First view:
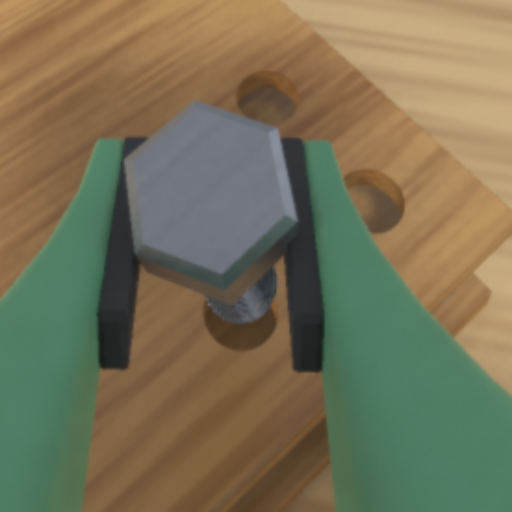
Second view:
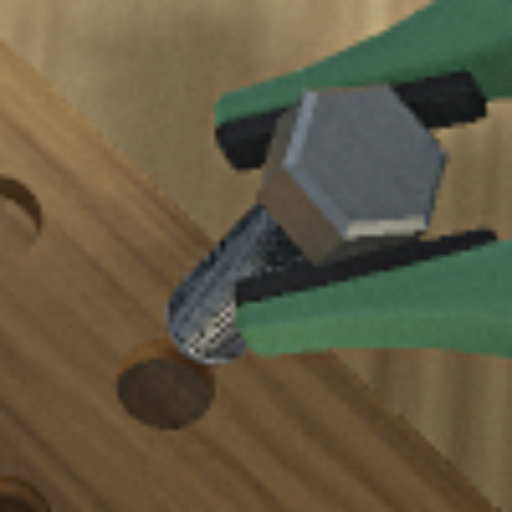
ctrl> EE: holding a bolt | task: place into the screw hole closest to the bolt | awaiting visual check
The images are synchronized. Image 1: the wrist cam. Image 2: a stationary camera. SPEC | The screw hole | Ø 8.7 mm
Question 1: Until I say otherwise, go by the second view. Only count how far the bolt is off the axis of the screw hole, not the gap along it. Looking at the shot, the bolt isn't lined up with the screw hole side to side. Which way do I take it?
Left
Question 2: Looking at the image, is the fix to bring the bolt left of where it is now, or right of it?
The fix is to bring it left.
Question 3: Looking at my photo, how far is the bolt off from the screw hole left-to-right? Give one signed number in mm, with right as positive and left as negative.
+2.3 mm
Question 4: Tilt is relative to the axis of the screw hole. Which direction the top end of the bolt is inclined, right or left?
It is inclined to the right.
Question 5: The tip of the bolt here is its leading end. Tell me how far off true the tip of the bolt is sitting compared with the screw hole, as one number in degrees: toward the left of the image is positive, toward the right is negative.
15°
